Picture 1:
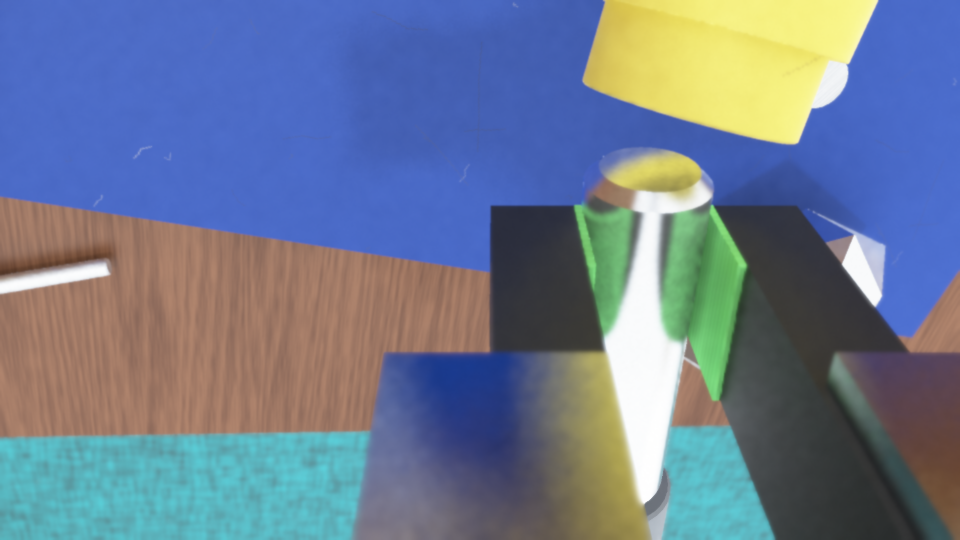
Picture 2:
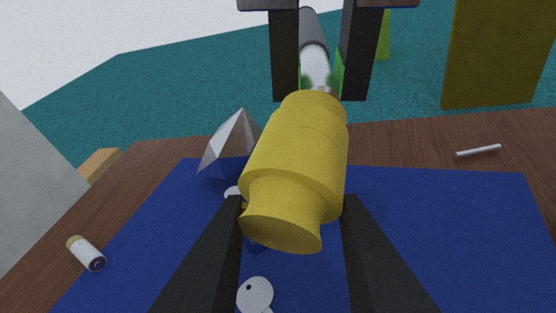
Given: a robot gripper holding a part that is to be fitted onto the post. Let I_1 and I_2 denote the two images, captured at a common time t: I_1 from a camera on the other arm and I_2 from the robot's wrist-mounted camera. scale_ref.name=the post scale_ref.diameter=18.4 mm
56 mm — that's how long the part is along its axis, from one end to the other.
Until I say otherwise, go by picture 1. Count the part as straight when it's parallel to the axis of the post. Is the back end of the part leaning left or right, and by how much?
Right, 10°
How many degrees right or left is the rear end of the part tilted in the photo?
10° right.
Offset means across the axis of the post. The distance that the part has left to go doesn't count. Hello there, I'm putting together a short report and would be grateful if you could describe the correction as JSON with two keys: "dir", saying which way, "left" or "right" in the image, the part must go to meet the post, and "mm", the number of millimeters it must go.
{"dir": "left", "mm": 4.0}
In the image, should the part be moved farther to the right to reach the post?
No
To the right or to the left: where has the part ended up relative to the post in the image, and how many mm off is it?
To the right, 4.0 mm
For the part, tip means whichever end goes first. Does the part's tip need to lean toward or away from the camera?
It needs to lean away from the camera.
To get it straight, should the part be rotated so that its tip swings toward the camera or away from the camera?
Away from the camera
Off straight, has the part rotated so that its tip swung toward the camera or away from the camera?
Toward the camera
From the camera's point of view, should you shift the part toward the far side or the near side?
The near side
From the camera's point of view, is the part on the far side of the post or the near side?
The far side
